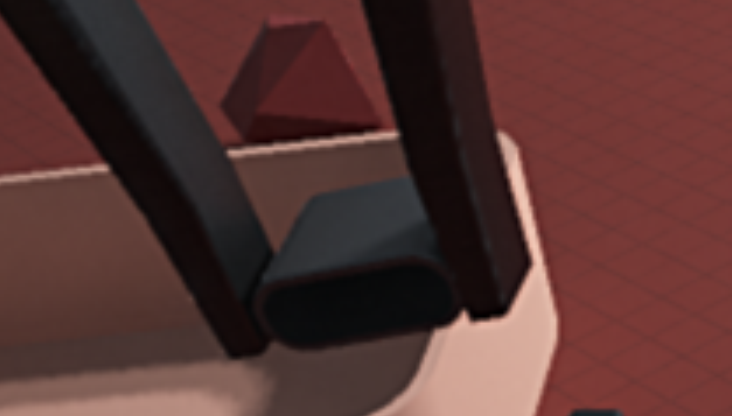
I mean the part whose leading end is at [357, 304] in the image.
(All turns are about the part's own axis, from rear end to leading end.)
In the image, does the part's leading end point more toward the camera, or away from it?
Toward
